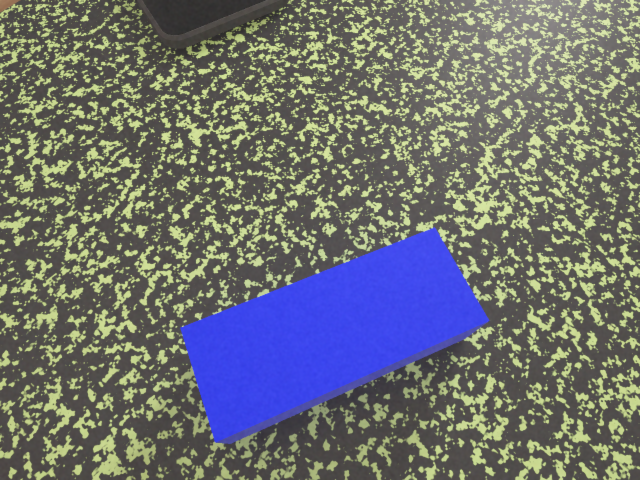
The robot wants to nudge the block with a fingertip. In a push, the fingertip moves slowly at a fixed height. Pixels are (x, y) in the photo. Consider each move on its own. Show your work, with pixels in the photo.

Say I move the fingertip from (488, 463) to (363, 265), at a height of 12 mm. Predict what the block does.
Center of mass: (334, 333)
Looking along the push, its line passes 23 mm right of the center of mass.
Pushing on the right turns it counterclockwise.
Answer: It slides, and turns counterclockwise by about 40° (seen from above).

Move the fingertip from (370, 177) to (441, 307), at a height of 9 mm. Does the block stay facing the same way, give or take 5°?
Center of mass: (334, 333)
Looking along the push, its line passes 41 mm left of the center of mass.
Pushing on the left turns it clockwise.
Answer: No.

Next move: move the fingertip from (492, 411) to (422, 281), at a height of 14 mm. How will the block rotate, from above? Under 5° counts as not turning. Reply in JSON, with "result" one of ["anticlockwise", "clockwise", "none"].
Center of mass: (334, 333)
Looking along the push, its line passes 38 mm right of the center of mass.
Pushing on the right turns it counterclockwise.
Answer: {"result": "anticlockwise"}

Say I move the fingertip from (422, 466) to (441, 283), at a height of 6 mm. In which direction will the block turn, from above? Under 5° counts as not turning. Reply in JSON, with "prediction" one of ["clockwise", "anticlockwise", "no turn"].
Center of mass: (334, 333)
Looking along the push, its line passes 37 mm right of the center of mass.
Pushing on the right turns it counterclockwise.
Answer: {"prediction": "anticlockwise"}

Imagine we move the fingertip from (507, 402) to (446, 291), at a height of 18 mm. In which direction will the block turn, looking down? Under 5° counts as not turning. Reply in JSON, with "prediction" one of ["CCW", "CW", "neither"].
Center of mass: (334, 333)
Looking along the push, its line passes 42 mm right of the center of mass.
Pushing on the right turns it counterclockwise.
Answer: {"prediction": "CCW"}
